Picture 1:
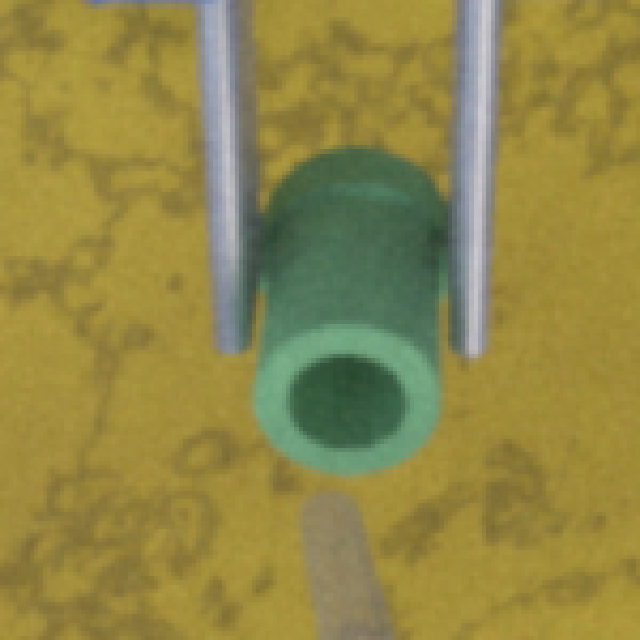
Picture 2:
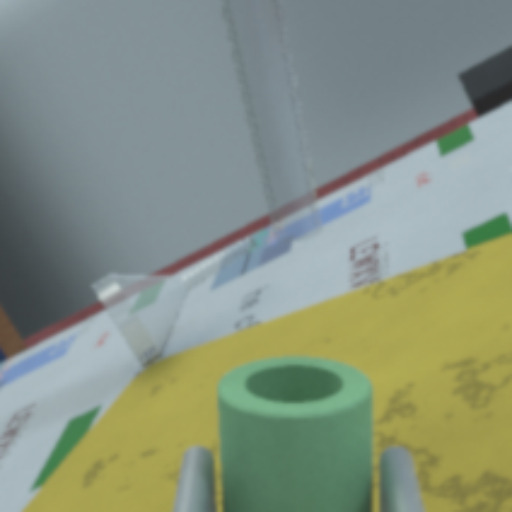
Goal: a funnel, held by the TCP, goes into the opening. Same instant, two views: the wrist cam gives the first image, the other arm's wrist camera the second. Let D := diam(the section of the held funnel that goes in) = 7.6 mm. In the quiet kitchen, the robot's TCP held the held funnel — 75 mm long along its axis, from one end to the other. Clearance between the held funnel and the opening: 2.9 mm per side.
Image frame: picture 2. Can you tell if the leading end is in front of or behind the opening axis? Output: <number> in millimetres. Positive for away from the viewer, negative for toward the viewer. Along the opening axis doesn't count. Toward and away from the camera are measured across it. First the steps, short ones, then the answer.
Picture 2: leading end at x=298, y=234, opening at x=293, y=383
Picture 1: leading end at x=329, y=514, opening at x=346, y=403
Let g be the gap along the axis, d the offset away from picture 2's camera, and s the offset to the right in picture 2
s ≈ 1.1 mm
In picture 2 it looks 19.1 mm out along the axis: 0.92 g + 0.39 d = 19.1
In picture 1 it looks 11.4 mm out along the axis: 0.59 g + 0.81 d + 0.04 s = 11.4
Solving: g = 21.4 mm, d = -1.6 mm
Answer: -1.6
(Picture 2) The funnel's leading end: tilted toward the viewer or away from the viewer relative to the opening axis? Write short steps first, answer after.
If it were straight, the funnel would be seen about 75° from end-on
It's seen about 73° from end-on
Its rear end leans 75 - 73 = 2° toward the viewer, so its leading end points away from the viewer
Answer: Away
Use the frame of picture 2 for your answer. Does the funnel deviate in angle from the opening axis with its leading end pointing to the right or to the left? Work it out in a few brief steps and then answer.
Leading end at x=298, y=234
20 mm back along its center line: x=267, y=81
If it were straight, that would be at x=295, y=76
The difference has a component of 27.9 px to the left
At about 8.21 px/mm, that's 27.9 / 8.21 = 3.4 mm
Its rear end leans asin(3.4 / 20) = 10° that way, so its leading end points to the right
Answer: Right
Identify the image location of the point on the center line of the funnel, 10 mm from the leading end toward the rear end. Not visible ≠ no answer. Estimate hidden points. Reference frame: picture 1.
x=343, y=576
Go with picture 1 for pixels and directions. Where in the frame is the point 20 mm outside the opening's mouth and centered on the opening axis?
x=340, y=518
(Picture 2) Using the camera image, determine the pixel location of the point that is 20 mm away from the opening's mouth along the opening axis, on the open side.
x=290, y=241
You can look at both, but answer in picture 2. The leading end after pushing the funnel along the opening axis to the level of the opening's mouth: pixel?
x=302, y=387
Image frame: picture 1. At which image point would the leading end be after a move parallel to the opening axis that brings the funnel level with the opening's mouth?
x=336, y=391
